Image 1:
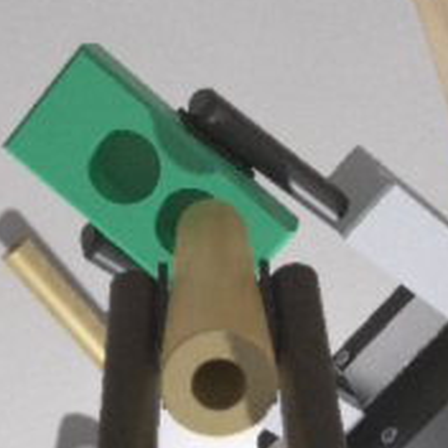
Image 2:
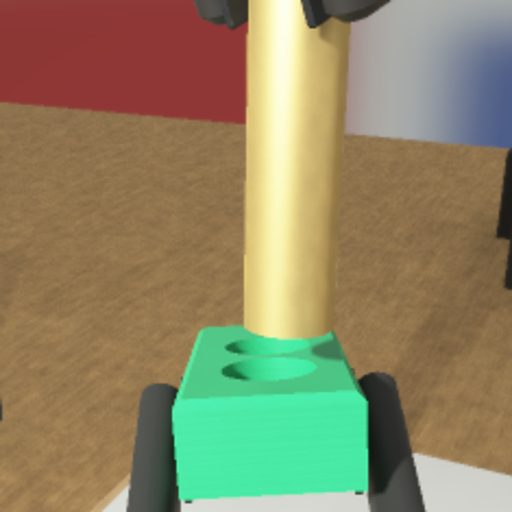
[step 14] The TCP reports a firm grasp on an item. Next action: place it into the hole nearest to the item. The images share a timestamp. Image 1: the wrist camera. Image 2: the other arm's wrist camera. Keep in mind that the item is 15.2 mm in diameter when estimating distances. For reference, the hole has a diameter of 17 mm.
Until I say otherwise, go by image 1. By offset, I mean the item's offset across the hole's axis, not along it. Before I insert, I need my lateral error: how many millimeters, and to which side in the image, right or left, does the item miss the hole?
6 mm, right
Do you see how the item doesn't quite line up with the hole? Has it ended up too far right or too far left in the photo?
It's ended up too far right.
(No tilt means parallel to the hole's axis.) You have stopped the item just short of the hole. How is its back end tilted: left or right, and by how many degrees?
Right, 7°
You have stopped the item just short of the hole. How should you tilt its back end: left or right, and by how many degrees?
Left, 7°
